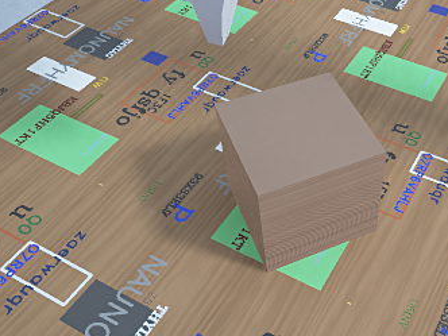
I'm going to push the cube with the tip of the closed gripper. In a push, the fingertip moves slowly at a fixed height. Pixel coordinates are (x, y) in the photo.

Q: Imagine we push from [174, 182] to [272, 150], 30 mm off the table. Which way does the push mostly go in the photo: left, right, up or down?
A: right

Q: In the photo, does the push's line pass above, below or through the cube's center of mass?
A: Above it

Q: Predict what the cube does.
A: It slides, and turns clockwise by about 40° (seen from above).
